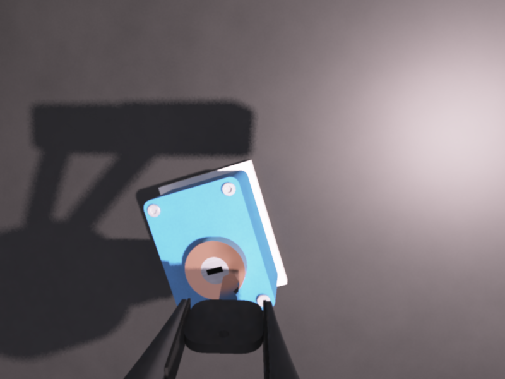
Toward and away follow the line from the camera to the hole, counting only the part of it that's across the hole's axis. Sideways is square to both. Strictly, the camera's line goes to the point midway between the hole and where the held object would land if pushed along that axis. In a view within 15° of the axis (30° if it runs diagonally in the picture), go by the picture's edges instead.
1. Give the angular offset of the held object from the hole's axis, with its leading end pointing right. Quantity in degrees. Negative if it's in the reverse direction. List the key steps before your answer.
Leading end at (231, 276)
50 mm back along its center line: (222, 345)
If it were straight, that would be at (206, 334)
The difference has a component of 19.8 px right
At about 2.98 px/mm, that's 19.8 / 2.98 = 6.6 mm
Its back end leans asin(6.6 / 50) = 8° that way, so its leading end points left
So: -8

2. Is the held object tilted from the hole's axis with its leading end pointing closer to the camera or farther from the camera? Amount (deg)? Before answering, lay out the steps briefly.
Leading end at (231, 276)
50 mm back along its center line: (222, 345)
If it were straight, that would be at (206, 334)
The difference has a component of 3.5 px farther from the camera
At about 2.68 px/mm, that's 3.5 / 2.68 = 1.3 mm
Its back end leans asin(1.3 / 50) = 1° that way, so its leading end points closer to the camera
So: Closer, 1°

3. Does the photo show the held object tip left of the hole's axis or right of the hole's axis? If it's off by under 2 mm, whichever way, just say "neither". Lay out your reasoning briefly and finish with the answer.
Leading end at (231, 276), hole at (214, 270)
Gap along the axis ≈ 3.8 mm
Pushed straight in, it lands at (233, 273)
Its miss has a component of 17.5 px right
Scale that way ≈ 2.07 px/mm
Offset = 17.5 / 2.07 = 8.5 mm
So: Right

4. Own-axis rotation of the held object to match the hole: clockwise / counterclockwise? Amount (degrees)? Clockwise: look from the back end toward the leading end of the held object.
Counterclockwise, 18°

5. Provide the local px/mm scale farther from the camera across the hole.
1.9

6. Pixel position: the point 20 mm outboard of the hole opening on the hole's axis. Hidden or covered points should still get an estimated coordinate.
(204, 288)

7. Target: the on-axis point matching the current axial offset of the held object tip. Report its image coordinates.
(213, 273)
